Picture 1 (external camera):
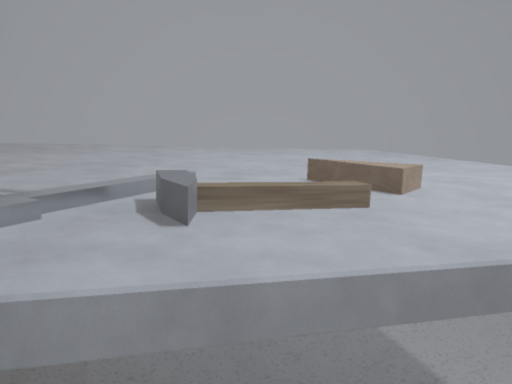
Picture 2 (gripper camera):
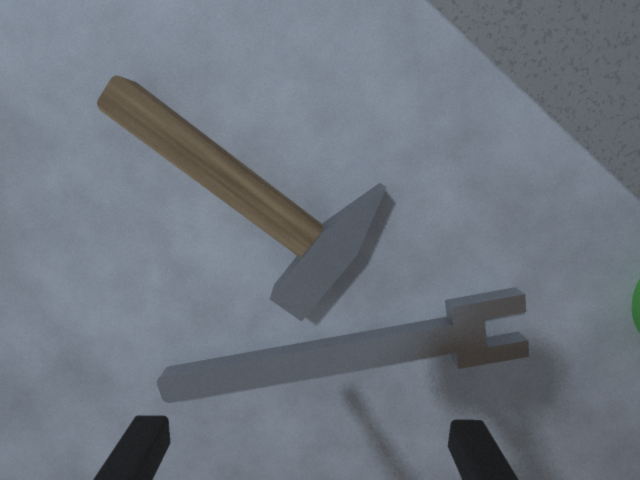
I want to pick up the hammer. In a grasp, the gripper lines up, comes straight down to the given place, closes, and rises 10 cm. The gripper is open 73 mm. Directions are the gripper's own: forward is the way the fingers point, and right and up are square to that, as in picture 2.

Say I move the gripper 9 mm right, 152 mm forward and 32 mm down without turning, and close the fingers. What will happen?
It slips out as the fingers close.
